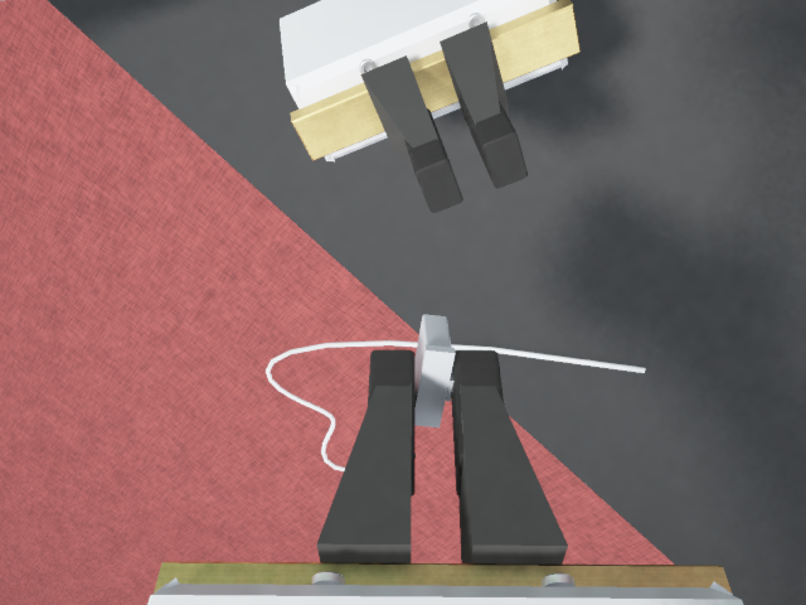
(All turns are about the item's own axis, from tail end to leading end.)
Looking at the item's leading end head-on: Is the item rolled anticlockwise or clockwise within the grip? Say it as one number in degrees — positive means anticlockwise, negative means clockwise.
8
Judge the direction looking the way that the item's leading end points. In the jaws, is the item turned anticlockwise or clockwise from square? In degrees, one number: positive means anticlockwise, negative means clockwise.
-8
